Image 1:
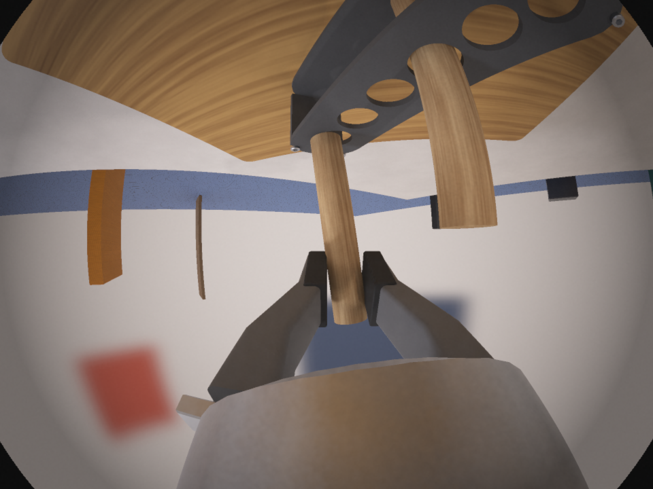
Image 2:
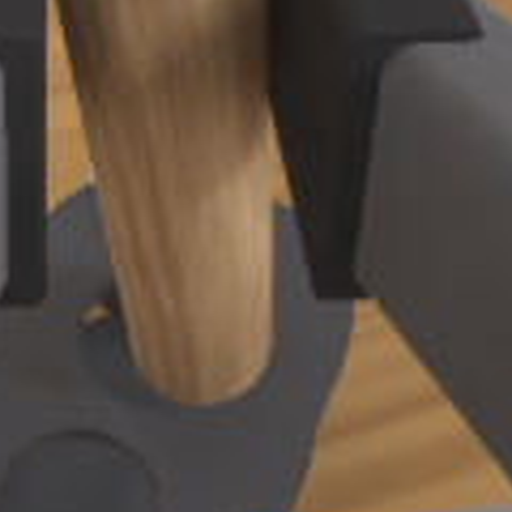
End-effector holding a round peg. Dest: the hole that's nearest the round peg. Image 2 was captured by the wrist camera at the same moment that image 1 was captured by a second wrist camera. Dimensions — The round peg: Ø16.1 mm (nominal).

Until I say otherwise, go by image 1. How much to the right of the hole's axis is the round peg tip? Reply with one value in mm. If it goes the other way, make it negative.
-4.6

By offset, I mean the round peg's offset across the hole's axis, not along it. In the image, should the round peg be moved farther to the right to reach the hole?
Yes

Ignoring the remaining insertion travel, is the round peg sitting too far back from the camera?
No.

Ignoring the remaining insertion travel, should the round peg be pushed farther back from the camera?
Yes.

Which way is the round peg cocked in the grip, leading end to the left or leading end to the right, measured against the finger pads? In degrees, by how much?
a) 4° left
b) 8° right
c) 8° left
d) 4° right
c

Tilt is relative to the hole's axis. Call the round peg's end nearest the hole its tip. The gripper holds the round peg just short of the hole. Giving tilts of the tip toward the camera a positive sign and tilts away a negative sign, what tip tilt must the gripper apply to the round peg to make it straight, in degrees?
+3°
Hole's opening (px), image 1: [334, 138]
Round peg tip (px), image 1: [325, 139]
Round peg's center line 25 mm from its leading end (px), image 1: [332, 183]
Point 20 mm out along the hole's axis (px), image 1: [336, 173]
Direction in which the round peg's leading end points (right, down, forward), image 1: [-0.13, -0.99, 0.07]
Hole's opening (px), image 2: [160, 337]
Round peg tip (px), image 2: [201, 341]
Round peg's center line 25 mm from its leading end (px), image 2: [191, 253]
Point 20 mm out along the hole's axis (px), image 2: [165, 258]
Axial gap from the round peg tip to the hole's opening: 1.0 mm
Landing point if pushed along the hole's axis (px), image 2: [201, 345]
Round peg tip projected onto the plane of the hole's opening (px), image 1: [325, 138]

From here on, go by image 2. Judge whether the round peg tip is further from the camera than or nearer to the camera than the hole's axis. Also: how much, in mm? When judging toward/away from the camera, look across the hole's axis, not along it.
Nearer, 0.6 mm
